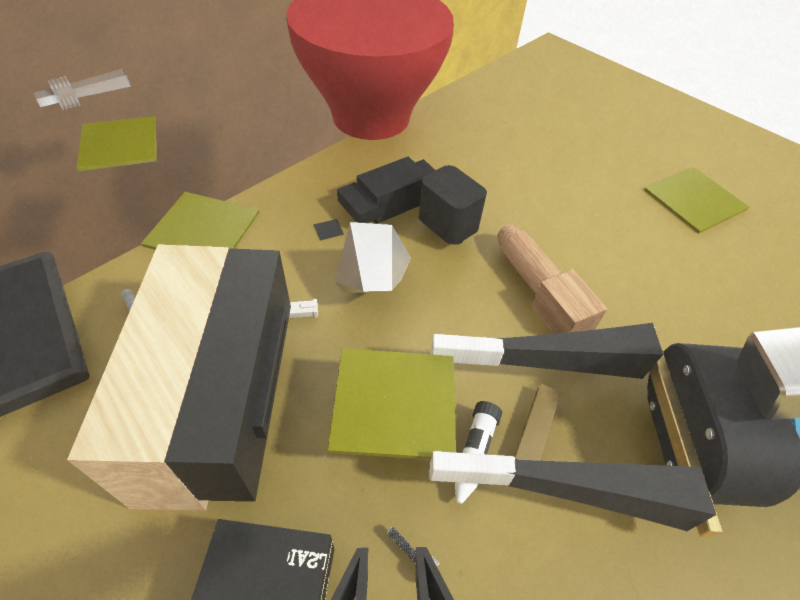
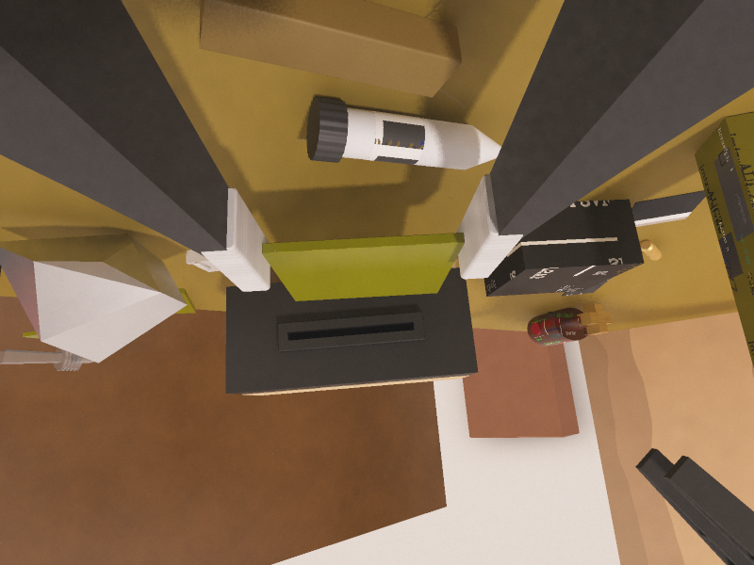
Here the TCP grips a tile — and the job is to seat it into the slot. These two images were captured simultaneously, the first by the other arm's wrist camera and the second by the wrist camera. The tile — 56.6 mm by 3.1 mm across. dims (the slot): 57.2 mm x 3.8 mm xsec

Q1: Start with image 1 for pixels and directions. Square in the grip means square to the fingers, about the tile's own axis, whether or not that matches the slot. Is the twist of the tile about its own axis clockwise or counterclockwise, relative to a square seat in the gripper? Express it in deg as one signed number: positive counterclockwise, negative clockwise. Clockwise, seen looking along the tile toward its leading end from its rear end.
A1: 0

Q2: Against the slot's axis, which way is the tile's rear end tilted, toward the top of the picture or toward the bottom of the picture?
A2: Down

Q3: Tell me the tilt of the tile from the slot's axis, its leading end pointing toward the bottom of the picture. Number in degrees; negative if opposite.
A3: -2

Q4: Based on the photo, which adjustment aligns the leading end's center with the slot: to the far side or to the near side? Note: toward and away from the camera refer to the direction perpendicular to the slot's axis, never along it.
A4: Near side

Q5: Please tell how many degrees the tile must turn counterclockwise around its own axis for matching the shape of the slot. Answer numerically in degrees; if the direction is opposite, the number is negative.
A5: 1
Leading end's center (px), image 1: [335, 397]
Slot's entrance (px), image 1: [276, 368]
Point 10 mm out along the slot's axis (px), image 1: [297, 369]
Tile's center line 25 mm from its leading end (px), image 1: [385, 400]
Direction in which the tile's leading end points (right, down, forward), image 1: [-1.00, -0.07, -0.04]
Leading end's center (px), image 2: [366, 293]
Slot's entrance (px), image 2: [350, 331]
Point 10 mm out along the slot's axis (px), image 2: [349, 327]
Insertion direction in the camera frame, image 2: [0.02, 0.26, 0.97]
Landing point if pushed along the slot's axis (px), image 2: [369, 307]
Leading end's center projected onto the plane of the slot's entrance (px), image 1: [276, 395]

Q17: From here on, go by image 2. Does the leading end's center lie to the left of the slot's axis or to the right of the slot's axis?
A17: Right

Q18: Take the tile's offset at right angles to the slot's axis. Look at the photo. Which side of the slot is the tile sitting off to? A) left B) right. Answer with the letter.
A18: B

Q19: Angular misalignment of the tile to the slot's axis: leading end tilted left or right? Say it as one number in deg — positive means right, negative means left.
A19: -2
